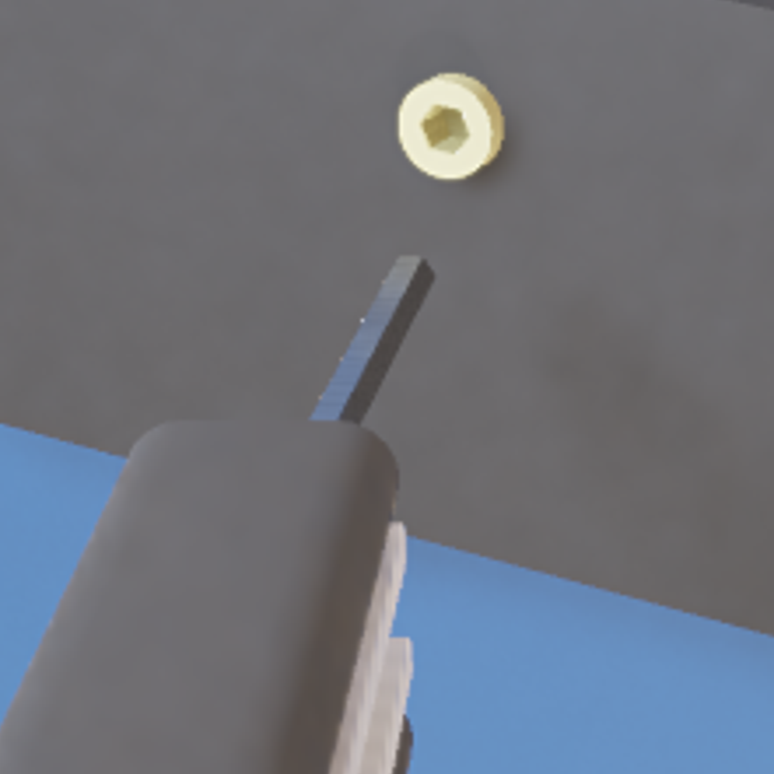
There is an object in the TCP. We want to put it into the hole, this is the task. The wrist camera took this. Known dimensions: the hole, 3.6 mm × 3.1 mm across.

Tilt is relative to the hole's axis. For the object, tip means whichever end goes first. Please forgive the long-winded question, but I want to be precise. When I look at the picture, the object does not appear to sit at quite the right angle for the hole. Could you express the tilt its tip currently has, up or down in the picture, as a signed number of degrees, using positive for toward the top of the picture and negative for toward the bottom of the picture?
+9°
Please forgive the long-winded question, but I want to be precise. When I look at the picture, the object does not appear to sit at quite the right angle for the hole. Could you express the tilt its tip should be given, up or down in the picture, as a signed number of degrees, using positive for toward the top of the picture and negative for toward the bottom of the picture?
-9°
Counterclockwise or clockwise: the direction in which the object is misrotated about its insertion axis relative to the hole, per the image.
counterclockwise
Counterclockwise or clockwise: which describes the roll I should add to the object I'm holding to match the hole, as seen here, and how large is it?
Clockwise, 8°.
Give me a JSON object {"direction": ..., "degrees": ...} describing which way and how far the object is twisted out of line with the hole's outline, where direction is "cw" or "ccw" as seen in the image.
{"direction": "ccw", "degrees": 8}
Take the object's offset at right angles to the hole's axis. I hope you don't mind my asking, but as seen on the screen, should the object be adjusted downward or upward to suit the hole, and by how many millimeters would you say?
Upward, 6.5 mm
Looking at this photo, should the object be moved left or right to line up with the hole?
It should be moved left.
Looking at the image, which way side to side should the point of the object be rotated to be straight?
Right
